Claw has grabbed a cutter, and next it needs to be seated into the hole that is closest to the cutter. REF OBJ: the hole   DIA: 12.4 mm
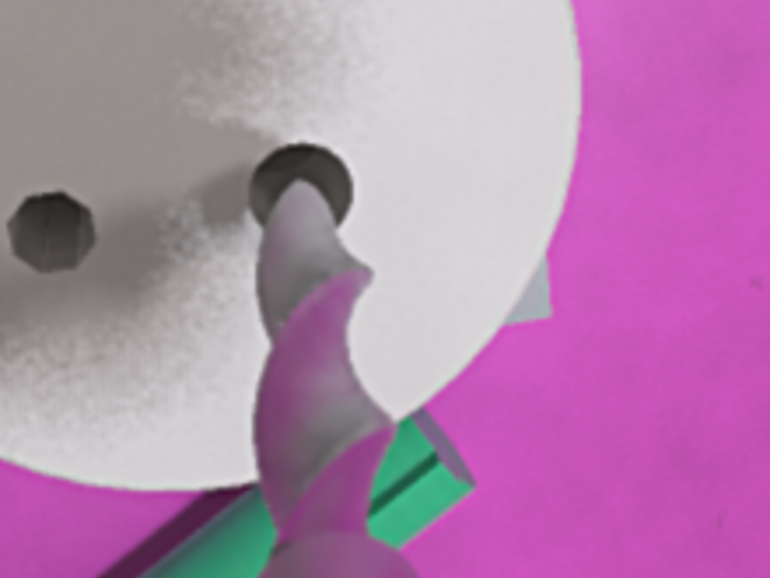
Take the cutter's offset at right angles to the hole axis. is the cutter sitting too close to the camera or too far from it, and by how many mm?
too far from the camera, 0.8 mm
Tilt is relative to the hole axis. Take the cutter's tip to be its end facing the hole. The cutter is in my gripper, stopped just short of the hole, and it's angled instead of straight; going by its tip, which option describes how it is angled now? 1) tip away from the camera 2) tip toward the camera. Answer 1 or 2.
2
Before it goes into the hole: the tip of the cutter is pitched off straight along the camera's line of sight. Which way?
Toward the lens
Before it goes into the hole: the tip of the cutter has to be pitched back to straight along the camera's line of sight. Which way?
Away from the lens
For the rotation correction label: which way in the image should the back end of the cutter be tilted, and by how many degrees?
Right, 6°
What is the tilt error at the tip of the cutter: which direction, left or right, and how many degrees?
Right, 6°
